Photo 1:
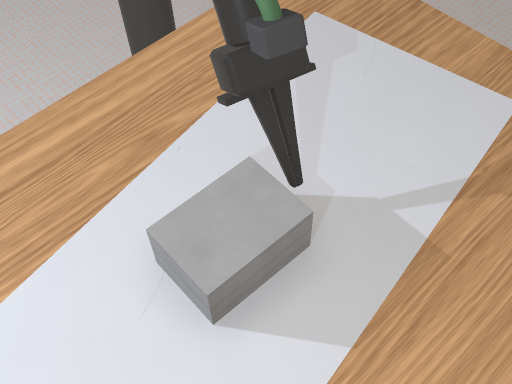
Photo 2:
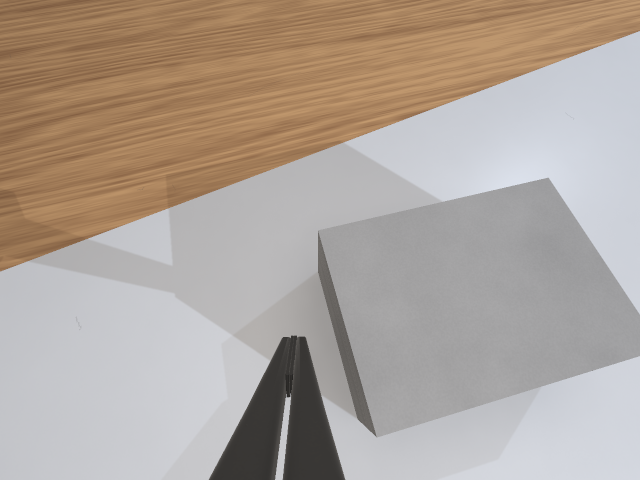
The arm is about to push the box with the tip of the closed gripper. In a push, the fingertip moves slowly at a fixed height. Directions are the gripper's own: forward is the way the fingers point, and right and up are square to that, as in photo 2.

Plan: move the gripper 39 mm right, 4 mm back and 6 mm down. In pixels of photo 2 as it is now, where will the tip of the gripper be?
(380, 357)

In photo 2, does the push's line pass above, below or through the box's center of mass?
Below it

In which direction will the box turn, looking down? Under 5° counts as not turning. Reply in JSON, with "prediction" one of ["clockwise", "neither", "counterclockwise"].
{"prediction": "counterclockwise"}

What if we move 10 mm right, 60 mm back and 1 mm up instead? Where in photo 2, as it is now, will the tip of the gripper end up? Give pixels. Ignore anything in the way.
(319, 450)

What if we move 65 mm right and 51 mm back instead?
(503, 418)

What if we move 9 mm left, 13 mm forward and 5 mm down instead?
(277, 342)

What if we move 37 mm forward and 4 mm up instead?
(297, 307)

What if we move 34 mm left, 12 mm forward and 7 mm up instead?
(224, 322)

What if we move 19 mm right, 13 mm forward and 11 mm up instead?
(333, 309)

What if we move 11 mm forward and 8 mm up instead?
(294, 317)
